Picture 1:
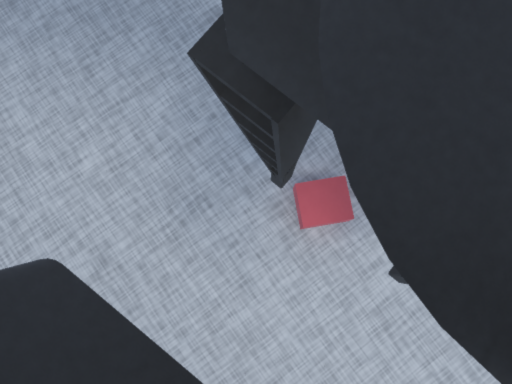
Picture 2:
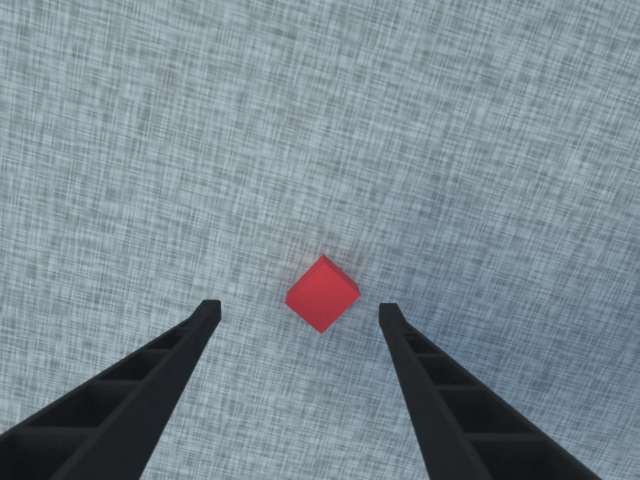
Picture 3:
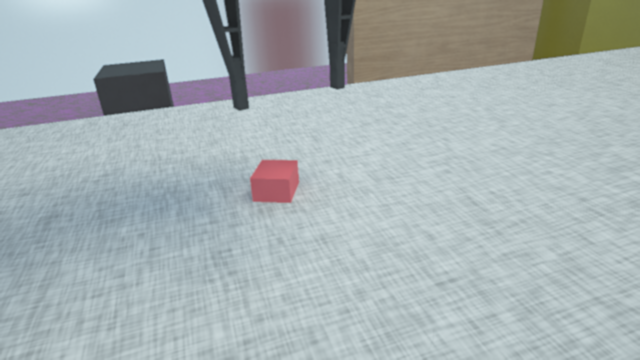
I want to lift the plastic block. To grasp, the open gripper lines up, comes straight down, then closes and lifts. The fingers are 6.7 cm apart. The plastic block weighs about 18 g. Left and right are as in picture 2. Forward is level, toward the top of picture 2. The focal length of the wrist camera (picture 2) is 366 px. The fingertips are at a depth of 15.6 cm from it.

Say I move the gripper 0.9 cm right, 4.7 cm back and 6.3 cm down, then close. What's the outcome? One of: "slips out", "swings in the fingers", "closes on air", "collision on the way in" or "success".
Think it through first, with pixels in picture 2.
Open fingertips: [266, 339] and [374, 341]
Their height above the table: 1.3 cm
Way in: clear.
Between the pads: nothing. They close 0.4 cm to the side of it.
Answer: closes on air

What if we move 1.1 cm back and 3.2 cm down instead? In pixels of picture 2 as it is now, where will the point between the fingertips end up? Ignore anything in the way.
[303, 306]

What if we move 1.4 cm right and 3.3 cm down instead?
[330, 285]

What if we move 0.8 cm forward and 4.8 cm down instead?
[303, 261]

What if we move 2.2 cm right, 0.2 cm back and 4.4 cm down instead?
[344, 282]
